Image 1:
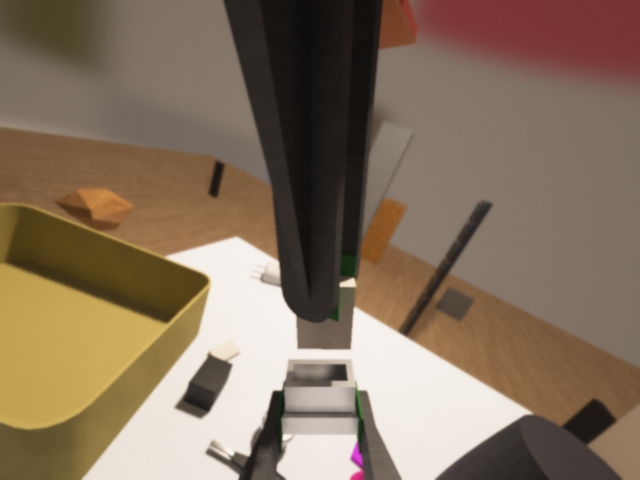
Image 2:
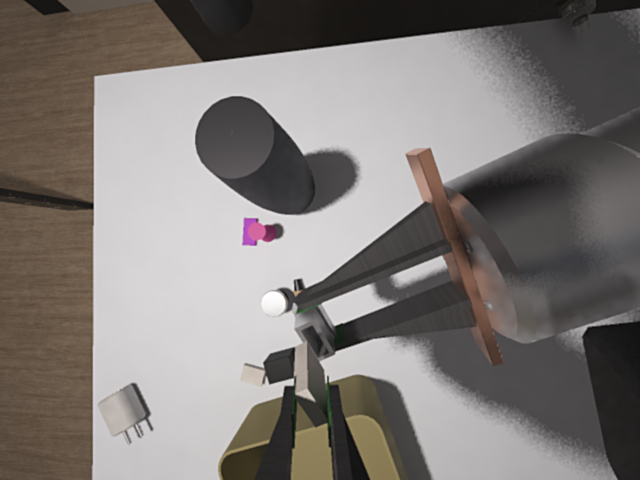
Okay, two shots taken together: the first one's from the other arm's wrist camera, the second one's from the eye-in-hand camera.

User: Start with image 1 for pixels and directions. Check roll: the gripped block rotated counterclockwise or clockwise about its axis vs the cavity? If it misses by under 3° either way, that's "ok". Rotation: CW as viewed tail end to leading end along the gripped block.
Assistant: ok
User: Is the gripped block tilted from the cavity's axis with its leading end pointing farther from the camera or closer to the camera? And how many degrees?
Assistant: 2° farther
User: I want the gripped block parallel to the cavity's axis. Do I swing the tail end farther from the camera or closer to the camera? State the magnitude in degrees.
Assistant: 2° farther
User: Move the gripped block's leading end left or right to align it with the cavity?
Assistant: Left
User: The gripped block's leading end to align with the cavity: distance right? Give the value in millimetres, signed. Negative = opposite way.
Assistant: -1.4
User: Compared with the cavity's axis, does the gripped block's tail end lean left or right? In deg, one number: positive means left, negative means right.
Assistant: 0
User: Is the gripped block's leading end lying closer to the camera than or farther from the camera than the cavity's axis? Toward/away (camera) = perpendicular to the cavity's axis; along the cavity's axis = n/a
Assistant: Farther
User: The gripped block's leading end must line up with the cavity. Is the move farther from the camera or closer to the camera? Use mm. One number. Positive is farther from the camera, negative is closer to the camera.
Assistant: -2.3
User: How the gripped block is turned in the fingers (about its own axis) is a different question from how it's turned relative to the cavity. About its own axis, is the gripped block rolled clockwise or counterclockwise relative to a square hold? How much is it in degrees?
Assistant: 27° counterclockwise
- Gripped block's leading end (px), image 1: (324, 343)
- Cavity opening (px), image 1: (319, 372)
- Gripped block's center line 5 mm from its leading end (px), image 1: (324, 332)
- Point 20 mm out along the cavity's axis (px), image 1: (320, 328)
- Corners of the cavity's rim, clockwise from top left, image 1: (293, 364), (346, 364), (348, 380), (291, 380)
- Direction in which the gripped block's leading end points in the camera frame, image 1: [0.00, 0.92, 0.39]
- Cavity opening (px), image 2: (315, 342)
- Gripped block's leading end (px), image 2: (310, 358)
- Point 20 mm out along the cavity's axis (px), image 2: (316, 372)
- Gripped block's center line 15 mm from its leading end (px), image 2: (310, 384)
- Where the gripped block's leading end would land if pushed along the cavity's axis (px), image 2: (310, 341)
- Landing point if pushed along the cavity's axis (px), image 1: (323, 366)
